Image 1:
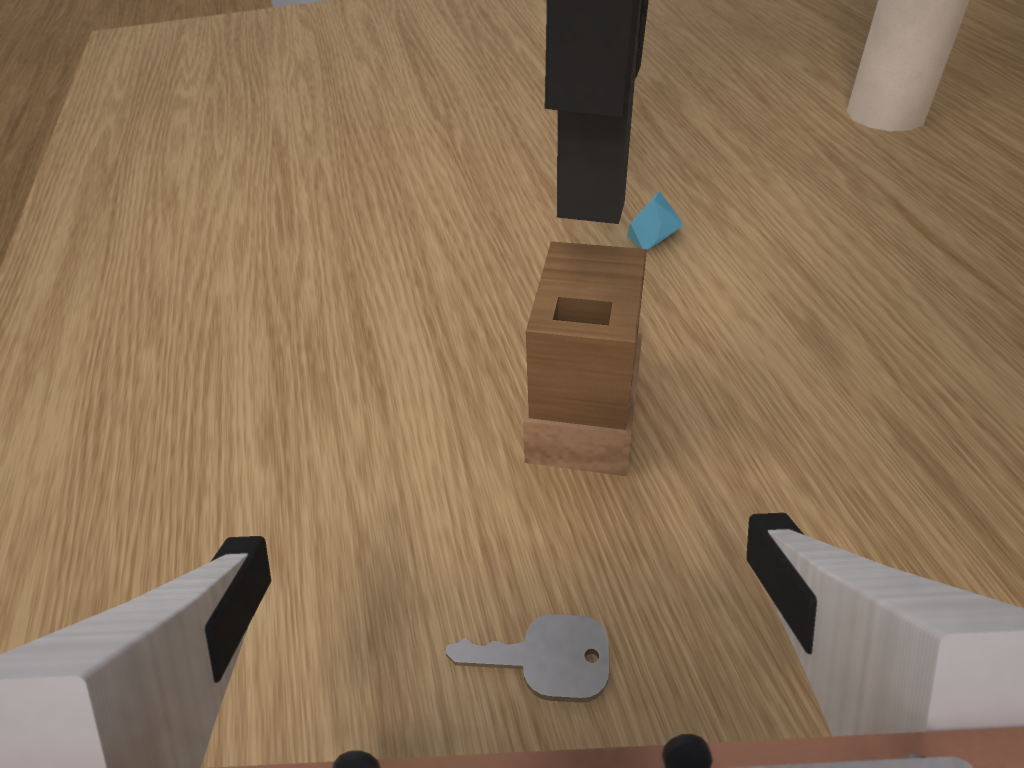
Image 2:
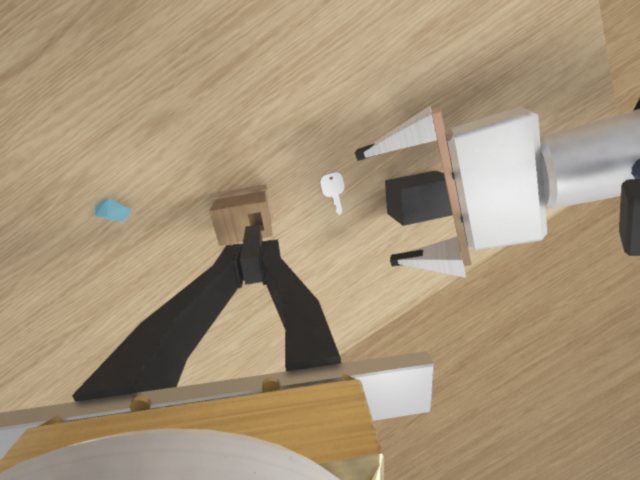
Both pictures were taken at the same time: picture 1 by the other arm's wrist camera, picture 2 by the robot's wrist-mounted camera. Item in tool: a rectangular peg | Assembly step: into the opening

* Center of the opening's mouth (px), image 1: (582, 310)
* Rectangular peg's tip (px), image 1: (591, 209)
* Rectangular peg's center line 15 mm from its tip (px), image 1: (593, 157)
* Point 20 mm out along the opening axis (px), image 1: (584, 255)
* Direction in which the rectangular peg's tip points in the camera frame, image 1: [0.04, 0.70, 0.71]
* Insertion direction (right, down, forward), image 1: [0.04, 0.70, 0.71]
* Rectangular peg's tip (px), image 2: (254, 235)
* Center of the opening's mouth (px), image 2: (256, 222)
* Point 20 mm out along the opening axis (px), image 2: (255, 230)
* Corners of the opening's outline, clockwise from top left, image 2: (247, 214), (260, 211), (264, 230), (251, 232)
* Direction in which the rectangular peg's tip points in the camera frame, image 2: [-0.17, -0.37, 0.91]
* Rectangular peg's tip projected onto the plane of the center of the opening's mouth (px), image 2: (255, 221)
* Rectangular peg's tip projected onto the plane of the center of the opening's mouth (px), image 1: (586, 310)
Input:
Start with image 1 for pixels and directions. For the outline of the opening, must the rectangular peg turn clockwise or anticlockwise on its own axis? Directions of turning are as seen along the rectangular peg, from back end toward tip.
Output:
Anticlockwise
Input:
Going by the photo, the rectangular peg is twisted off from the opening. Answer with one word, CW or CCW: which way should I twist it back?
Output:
CCW
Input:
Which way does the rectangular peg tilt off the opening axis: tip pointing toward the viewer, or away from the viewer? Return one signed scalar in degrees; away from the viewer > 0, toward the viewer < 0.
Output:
0
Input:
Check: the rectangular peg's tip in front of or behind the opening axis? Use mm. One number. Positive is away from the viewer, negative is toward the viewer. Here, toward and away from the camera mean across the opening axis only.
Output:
+0.2
